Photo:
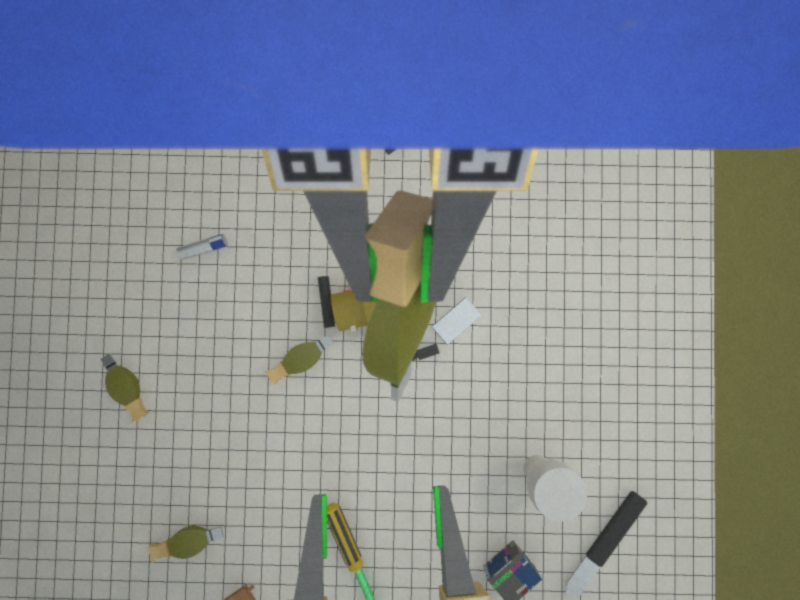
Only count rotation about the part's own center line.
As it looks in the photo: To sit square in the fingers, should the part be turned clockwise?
no

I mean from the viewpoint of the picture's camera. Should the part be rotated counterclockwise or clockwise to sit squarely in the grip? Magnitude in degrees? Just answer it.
24 degrees counterclockwise
